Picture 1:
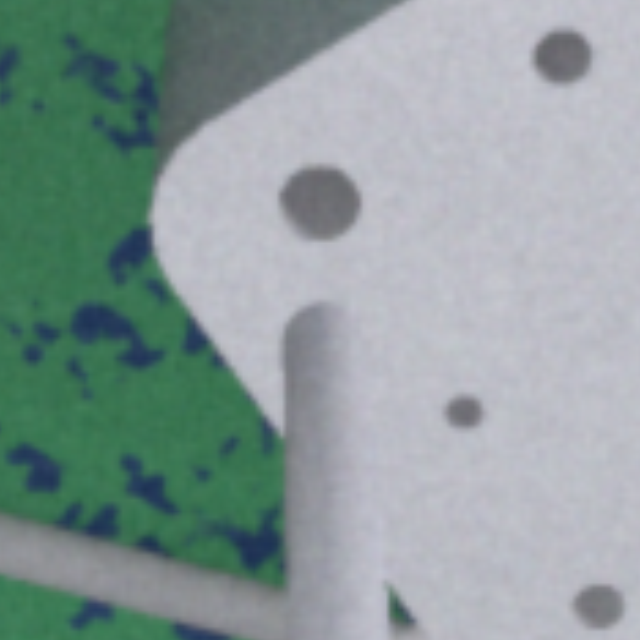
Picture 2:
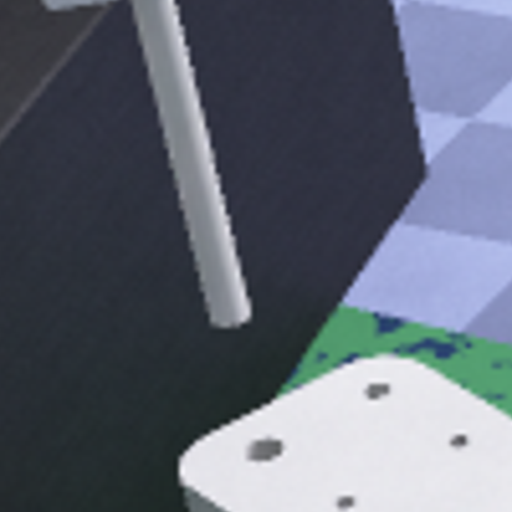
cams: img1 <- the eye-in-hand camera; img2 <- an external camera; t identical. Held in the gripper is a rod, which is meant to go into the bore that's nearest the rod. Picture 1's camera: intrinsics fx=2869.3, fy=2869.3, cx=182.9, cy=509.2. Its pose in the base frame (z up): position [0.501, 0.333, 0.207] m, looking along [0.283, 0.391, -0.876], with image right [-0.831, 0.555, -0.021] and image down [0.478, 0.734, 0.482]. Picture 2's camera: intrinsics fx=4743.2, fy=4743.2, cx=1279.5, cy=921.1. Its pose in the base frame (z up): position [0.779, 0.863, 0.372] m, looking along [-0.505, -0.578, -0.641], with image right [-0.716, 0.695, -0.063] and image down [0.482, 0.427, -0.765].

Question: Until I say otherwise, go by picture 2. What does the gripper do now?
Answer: It's lined up and straight, so slide it straight in.
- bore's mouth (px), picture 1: (319, 203)
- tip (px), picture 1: (325, 340)
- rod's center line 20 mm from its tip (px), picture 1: (333, 508)
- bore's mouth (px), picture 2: (263, 450)
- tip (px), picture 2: (230, 316)
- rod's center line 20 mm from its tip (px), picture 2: (196, 178)
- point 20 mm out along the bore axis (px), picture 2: (231, 318)
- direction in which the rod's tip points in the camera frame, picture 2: [0.06, 0.76, 0.65]
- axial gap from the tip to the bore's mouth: 20.4 mm
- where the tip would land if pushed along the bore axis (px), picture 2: (262, 450)
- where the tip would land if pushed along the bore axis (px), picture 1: (318, 203)

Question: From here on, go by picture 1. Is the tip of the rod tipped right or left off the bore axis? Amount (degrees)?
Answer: 0°
